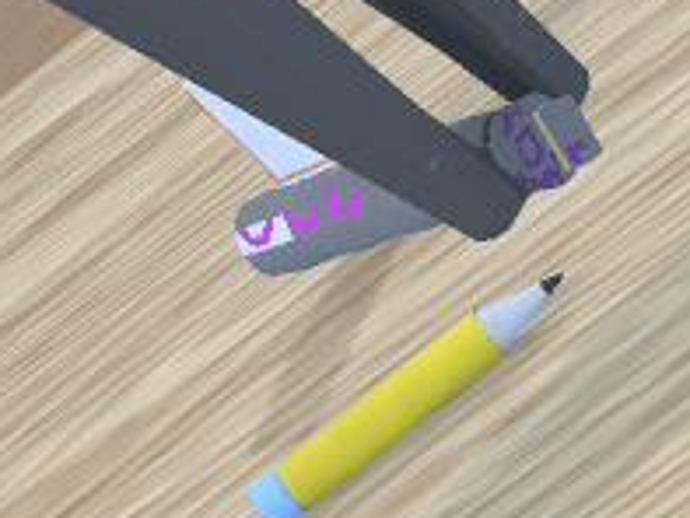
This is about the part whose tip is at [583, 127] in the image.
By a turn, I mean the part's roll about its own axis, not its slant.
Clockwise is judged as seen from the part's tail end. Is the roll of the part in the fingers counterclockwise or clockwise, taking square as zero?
Counterclockwise
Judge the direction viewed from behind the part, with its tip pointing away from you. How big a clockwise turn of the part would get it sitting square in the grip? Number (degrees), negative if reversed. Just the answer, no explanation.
17.0
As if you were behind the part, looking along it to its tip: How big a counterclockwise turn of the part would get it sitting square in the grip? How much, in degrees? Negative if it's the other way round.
-17.0
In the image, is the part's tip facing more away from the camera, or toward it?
Toward
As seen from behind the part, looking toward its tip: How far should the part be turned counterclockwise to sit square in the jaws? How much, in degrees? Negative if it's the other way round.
-17.0
